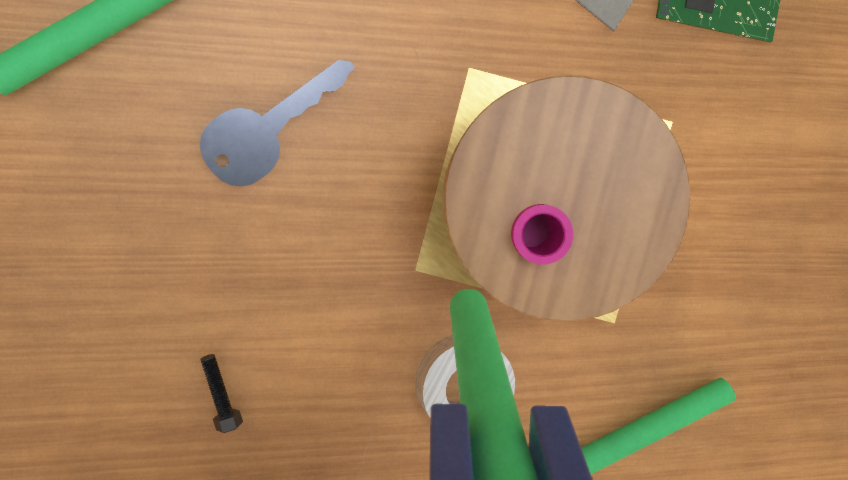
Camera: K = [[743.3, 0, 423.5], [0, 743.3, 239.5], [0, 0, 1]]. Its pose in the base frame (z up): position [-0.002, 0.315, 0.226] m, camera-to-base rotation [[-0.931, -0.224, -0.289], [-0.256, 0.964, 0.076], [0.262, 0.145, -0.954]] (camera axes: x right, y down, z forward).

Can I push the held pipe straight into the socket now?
Not yet. Tilt the held pipe's back end 7° up in the image, pivoting on its leading end. Move the held pipe 21 mm right and 20 mm up in the image. Then slide it straight in.
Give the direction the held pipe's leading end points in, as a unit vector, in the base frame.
[-0.24, -0.12, -0.96]
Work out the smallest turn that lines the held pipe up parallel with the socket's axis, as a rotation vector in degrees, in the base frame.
[6, 2, -2]
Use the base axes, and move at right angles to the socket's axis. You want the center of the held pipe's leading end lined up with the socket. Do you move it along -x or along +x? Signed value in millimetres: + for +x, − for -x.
-14
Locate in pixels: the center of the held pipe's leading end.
(468, 306)
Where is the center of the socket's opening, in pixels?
(543, 234)
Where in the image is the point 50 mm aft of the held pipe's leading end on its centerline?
(482, 375)
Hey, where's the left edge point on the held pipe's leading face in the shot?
(449, 306)
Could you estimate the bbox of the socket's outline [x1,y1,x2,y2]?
[522, 214, 564, 255]
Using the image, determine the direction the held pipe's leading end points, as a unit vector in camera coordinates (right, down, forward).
[0.00, -0.20, 0.98]
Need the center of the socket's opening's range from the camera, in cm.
20.7 cm
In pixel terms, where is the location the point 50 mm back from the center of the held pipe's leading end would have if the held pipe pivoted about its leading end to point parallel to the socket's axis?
(479, 346)
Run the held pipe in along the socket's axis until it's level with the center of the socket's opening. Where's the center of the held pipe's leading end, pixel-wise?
(468, 305)
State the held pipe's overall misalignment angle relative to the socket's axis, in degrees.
7°
